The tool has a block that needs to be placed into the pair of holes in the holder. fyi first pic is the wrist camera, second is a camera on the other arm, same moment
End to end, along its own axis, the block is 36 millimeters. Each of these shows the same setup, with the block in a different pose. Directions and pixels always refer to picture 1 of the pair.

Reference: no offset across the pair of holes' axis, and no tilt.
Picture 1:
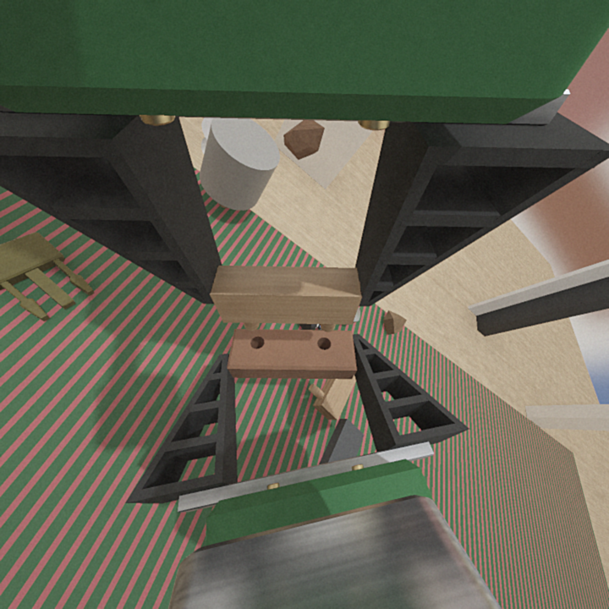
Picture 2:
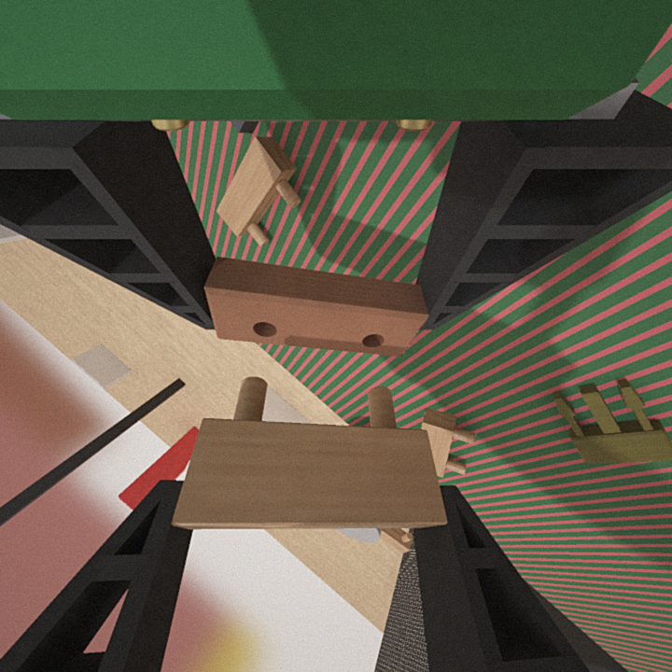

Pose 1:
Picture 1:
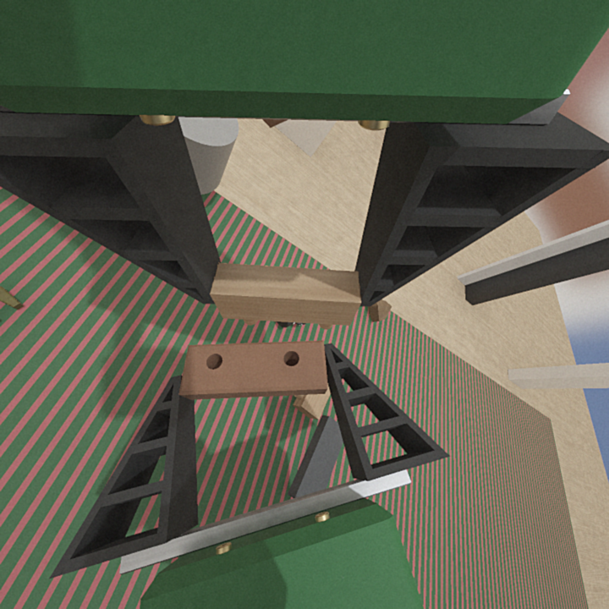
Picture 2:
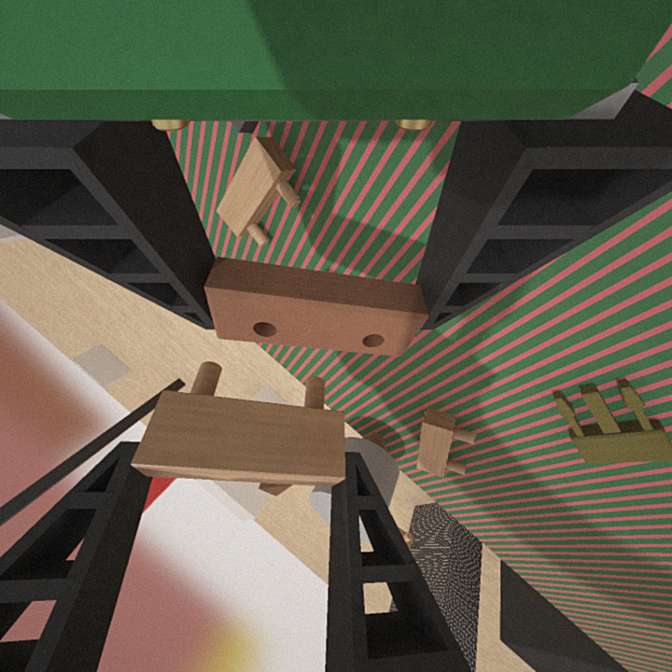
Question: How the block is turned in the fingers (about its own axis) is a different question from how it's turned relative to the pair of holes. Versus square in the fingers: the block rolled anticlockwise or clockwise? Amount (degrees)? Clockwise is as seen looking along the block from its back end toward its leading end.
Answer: Clockwise, 2°
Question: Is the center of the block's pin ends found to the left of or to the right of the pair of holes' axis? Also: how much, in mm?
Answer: Right, 23 mm
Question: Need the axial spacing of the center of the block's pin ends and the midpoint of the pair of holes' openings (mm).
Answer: 7 mm

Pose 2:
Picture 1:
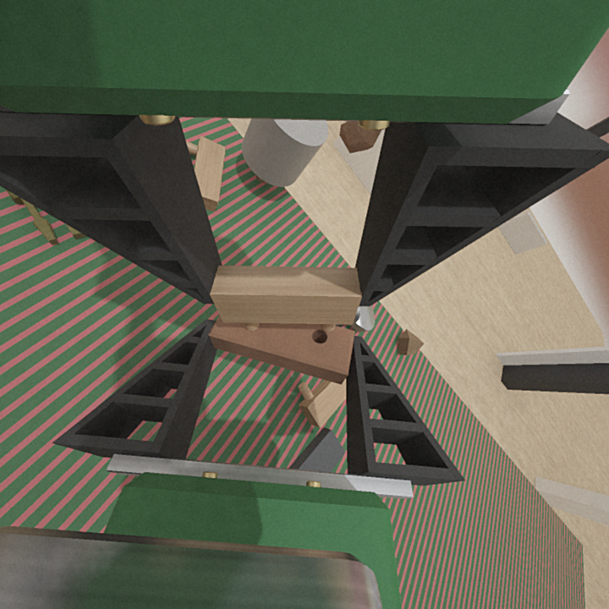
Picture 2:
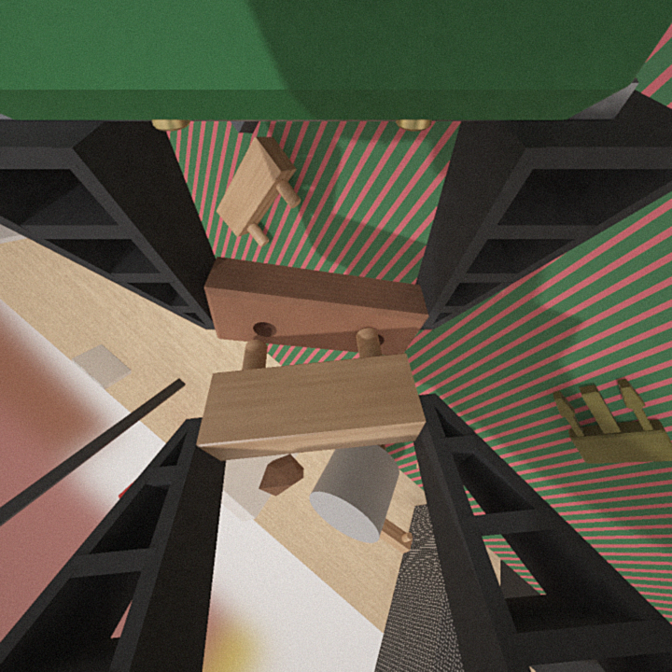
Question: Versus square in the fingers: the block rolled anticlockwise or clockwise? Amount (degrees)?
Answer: 0°
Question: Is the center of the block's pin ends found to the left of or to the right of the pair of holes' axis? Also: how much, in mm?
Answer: Right, 3 mm
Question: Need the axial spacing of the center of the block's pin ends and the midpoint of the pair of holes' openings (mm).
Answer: 2 mm

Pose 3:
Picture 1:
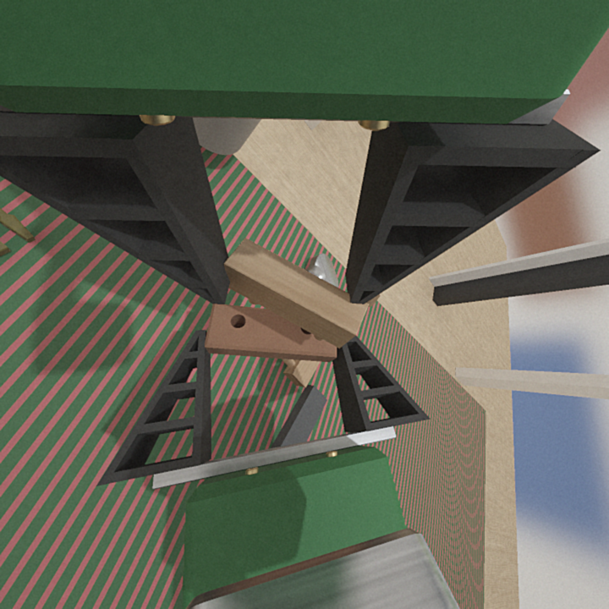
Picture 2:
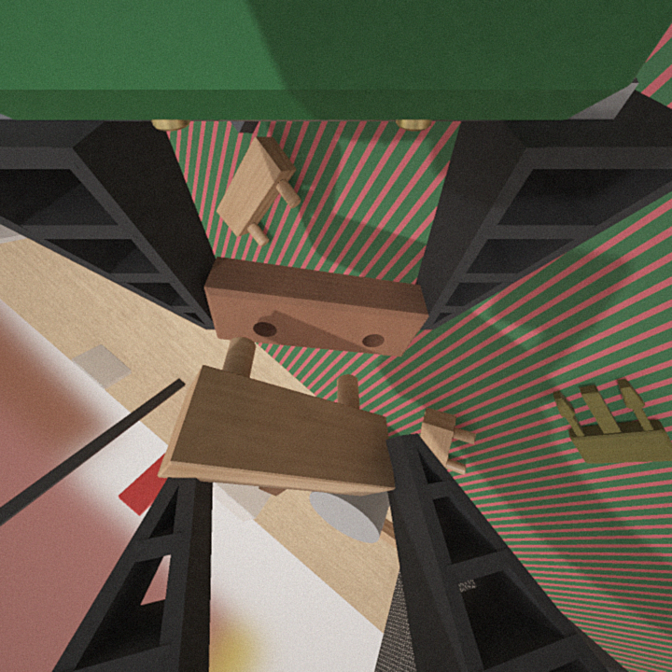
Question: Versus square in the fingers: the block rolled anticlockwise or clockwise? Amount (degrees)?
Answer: Clockwise, 26°
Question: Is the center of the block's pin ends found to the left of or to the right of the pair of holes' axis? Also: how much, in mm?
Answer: Right, 6 mm
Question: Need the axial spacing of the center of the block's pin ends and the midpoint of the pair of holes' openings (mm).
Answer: 11 mm

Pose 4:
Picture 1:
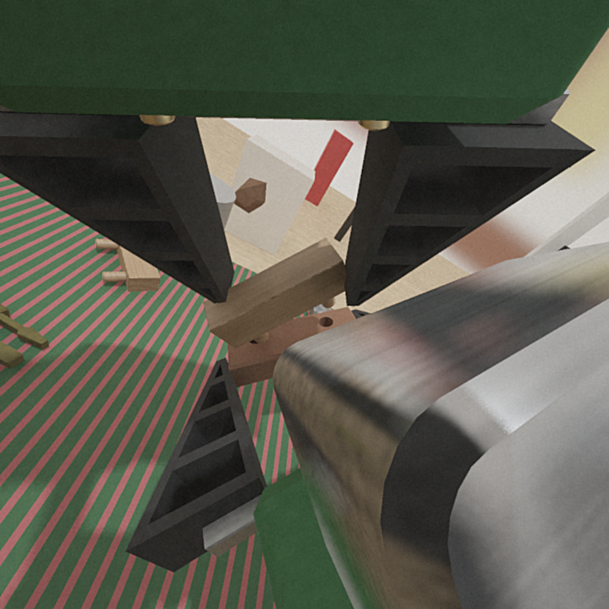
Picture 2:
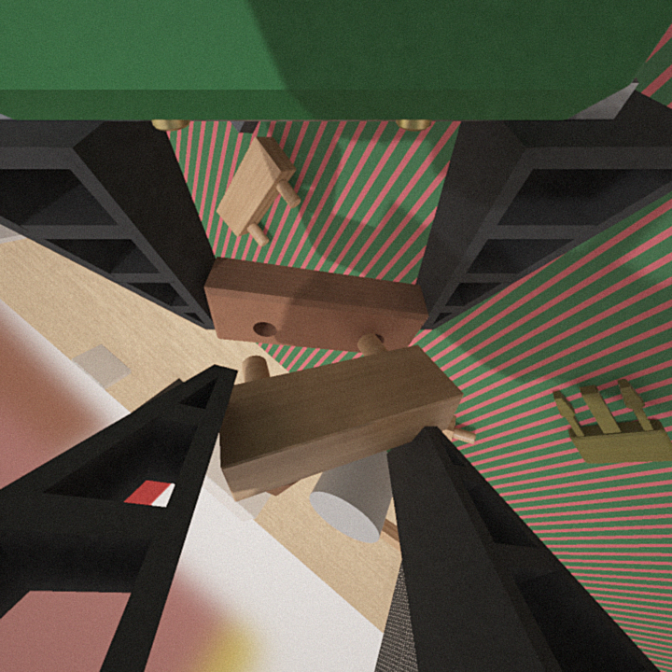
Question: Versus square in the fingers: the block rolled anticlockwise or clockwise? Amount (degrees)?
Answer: Anticlockwise, 24°
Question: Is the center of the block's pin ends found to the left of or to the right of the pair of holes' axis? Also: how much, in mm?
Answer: Right, 2 mm
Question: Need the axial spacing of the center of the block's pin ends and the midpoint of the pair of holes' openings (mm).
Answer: 8 mm

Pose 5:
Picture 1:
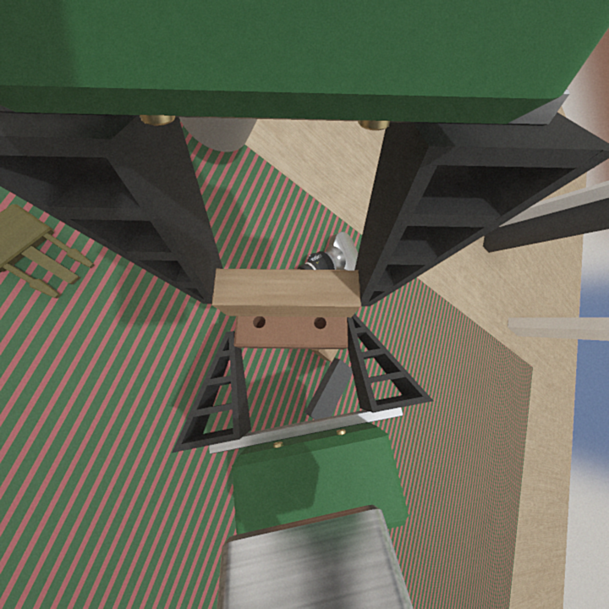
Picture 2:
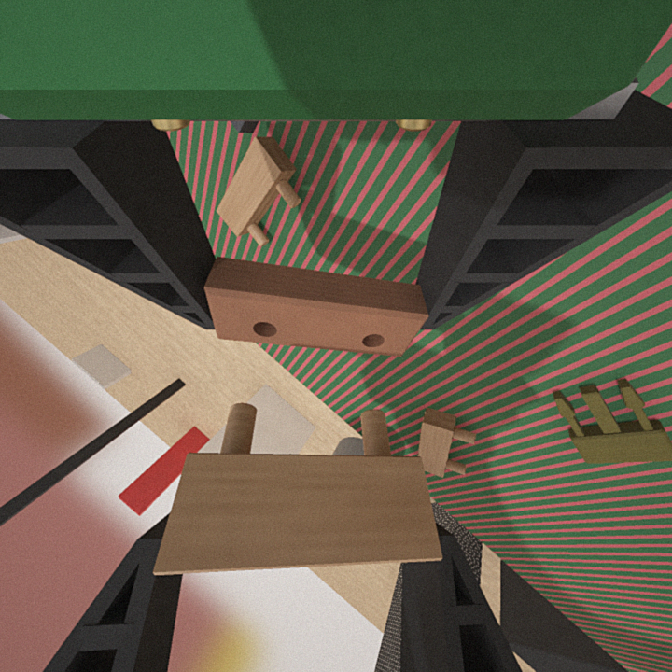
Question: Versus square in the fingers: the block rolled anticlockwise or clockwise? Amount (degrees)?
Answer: 0°
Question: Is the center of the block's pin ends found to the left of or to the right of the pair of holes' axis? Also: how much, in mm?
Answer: Right, 2 mm
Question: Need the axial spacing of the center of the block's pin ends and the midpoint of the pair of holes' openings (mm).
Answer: 27 mm
